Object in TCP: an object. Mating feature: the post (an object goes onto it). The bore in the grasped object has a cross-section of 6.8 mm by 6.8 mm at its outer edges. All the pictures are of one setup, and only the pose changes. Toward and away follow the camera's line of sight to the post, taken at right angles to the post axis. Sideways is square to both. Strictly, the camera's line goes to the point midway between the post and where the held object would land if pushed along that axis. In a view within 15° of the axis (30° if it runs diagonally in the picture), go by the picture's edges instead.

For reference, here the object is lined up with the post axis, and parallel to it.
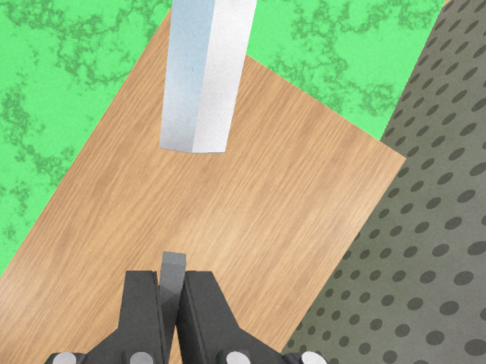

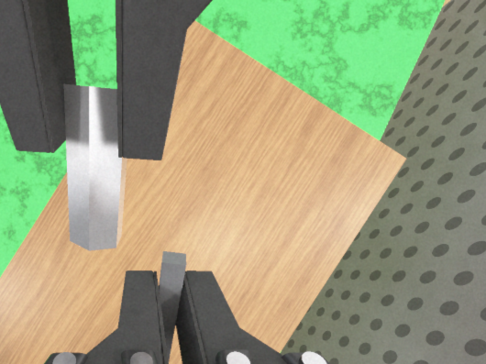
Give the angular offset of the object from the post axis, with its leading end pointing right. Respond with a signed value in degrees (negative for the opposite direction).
-2

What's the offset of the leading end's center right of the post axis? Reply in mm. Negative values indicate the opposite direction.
-21.8

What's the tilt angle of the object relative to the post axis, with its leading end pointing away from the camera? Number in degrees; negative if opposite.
0

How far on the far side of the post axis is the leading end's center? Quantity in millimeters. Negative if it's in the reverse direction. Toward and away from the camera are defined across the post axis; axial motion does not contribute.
6.4

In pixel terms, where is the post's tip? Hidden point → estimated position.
(174, 257)

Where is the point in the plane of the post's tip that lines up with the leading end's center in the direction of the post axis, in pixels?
(96, 242)

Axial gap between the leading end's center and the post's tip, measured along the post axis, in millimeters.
1.0 mm

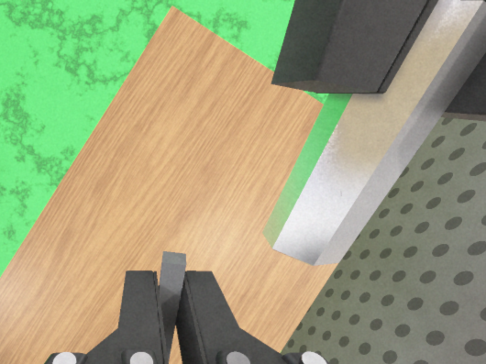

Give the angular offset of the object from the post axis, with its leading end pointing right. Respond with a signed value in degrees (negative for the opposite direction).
-7

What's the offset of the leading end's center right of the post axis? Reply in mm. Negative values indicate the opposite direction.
25.8

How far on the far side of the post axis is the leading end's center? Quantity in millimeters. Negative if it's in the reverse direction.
-3.2

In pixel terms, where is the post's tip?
(174, 257)

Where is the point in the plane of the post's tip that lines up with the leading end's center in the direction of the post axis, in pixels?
(280, 290)

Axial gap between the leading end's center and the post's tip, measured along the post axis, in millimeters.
10.8 mm

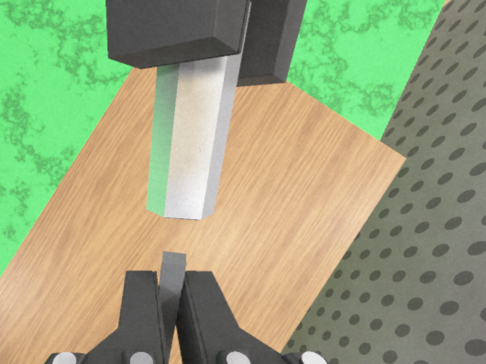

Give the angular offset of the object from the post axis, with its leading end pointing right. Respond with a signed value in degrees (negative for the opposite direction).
1

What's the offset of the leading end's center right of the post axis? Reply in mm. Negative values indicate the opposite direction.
-0.4

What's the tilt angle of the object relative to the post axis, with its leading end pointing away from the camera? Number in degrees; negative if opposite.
-8

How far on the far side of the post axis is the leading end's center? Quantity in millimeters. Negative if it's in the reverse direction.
-4.3

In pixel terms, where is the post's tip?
(174, 257)

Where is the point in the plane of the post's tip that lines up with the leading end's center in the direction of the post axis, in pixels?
(171, 265)

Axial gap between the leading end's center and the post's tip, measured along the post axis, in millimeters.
14.2 mm

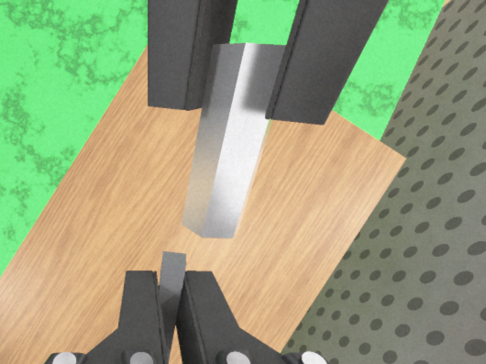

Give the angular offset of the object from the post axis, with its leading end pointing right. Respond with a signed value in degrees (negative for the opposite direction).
-1

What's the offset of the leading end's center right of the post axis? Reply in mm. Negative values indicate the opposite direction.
7.7

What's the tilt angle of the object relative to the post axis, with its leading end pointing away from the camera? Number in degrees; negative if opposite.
3

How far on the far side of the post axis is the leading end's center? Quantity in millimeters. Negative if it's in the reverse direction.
4.8

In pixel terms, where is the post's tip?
(174, 257)

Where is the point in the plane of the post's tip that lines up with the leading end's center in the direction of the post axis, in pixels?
(204, 254)

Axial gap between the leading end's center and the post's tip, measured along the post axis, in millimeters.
8.2 mm

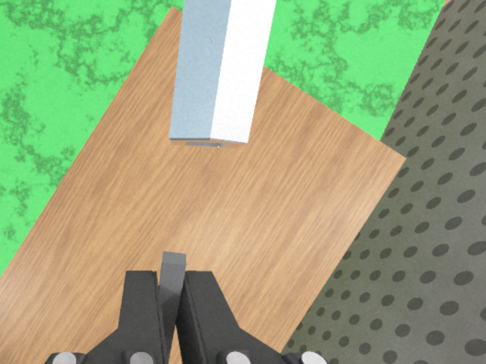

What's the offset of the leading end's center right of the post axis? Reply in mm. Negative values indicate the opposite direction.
2.6

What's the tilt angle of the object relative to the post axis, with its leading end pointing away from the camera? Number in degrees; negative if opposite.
-13

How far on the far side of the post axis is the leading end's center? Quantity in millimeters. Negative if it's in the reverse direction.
-8.5

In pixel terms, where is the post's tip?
(174, 257)

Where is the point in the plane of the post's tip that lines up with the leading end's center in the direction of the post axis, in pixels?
(181, 276)

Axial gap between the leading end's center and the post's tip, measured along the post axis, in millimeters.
29.1 mm

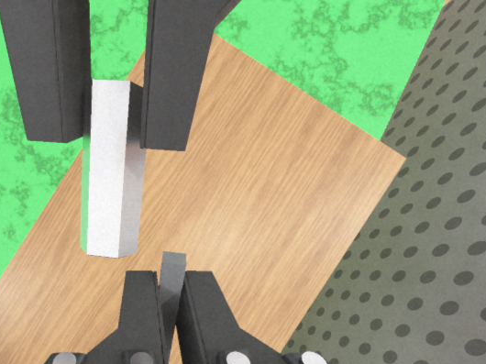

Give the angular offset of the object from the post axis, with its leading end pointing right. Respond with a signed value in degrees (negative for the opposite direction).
-1

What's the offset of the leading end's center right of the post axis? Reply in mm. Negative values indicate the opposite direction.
-17.5

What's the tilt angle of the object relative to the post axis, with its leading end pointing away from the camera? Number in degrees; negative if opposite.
-14

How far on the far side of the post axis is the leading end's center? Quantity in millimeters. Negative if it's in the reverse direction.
-1.8

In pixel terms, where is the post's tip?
(174, 257)

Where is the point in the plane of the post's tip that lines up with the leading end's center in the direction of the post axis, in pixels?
(108, 256)

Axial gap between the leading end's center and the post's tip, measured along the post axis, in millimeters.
1.7 mm
